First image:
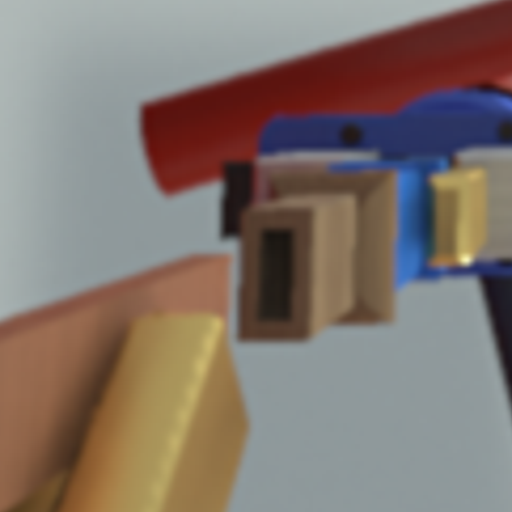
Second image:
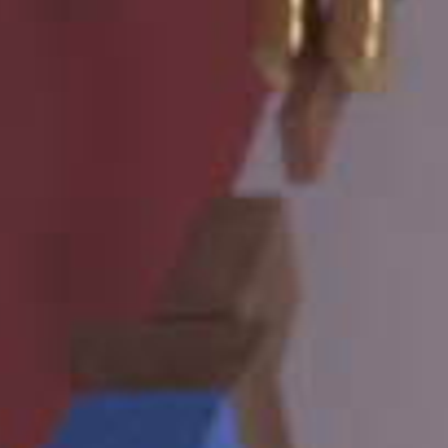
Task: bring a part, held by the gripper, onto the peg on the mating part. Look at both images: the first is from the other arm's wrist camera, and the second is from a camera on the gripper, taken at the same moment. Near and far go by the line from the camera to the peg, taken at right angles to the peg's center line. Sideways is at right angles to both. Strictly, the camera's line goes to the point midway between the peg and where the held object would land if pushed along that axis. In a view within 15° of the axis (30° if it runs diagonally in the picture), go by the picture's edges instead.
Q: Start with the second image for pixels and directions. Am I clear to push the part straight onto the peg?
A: Yes. It's lined up and straight, so push it straight on.
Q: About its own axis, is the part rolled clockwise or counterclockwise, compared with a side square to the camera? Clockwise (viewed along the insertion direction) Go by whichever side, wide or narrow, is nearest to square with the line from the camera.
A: Counterclockwise
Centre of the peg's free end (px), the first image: (209, 308)
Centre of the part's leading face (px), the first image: (275, 275)
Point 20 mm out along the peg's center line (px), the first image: (269, 278)
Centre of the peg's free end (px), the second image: (296, 150)
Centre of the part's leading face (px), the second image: (256, 249)
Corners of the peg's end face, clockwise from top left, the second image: (275, 117), (305, 116), (315, 183), (286, 183)
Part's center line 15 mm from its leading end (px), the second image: (222, 332)
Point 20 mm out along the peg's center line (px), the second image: (261, 237)
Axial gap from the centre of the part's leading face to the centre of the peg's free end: 22.4 mm
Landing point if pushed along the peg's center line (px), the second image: (296, 150)
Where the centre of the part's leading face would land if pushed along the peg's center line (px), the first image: (209, 308)
